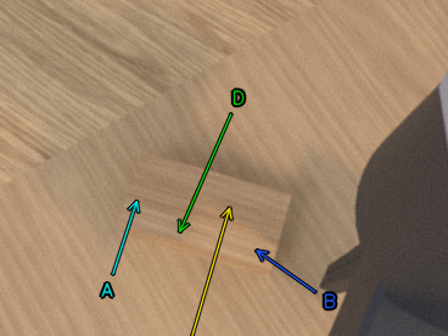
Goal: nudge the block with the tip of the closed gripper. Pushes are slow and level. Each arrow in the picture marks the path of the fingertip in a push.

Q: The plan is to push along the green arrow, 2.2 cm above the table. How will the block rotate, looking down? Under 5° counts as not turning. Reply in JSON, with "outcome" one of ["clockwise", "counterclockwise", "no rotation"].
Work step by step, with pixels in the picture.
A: The push goes from (231, 113) to (180, 231).
In the picture, it goes mostly down.
The center of mass is at (203, 215).
The push's line passes left of the center of mass.
Pushing down, left of the center of mass, turns it counterclockwise.
Answer: {"outcome": "counterclockwise"}
